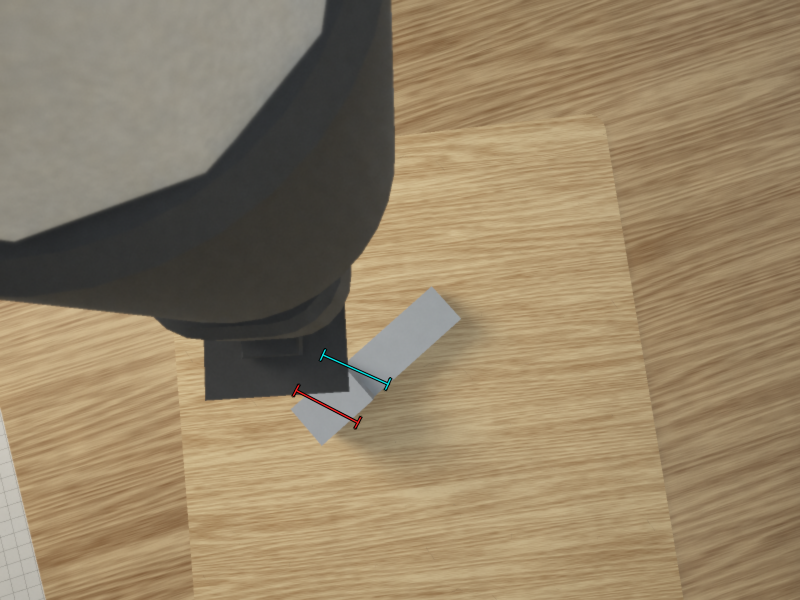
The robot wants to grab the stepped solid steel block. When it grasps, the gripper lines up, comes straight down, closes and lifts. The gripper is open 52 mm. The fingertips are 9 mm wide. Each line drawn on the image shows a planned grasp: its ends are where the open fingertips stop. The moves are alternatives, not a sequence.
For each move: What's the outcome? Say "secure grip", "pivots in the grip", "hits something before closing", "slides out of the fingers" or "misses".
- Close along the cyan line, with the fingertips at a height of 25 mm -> slides out of the fingers
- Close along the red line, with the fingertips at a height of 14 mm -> pivots in the grip
